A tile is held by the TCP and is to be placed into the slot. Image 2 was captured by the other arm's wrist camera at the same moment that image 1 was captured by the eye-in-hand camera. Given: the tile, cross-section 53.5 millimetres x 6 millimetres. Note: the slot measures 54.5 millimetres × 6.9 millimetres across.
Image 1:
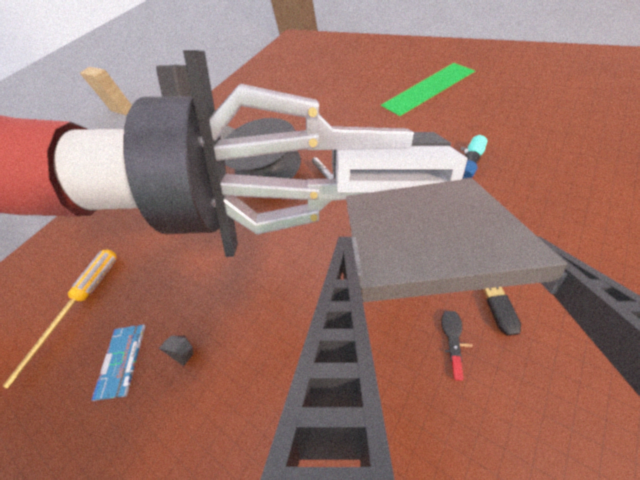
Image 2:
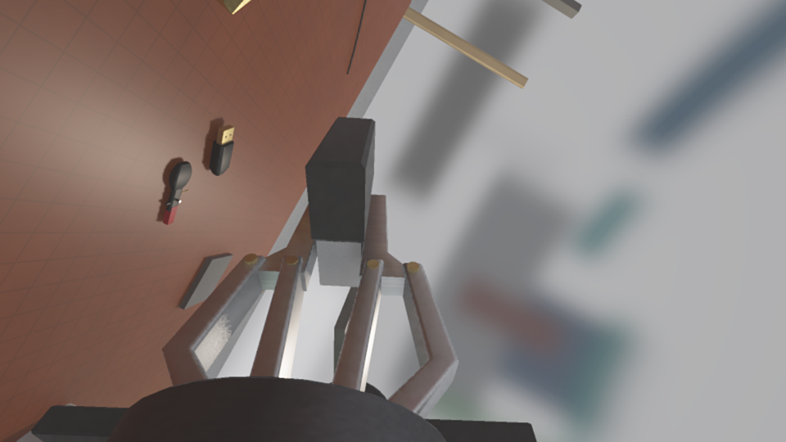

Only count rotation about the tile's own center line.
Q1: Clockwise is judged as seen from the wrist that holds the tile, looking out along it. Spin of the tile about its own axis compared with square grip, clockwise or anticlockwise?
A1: Anticlockwise
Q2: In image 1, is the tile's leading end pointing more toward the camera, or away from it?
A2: Away
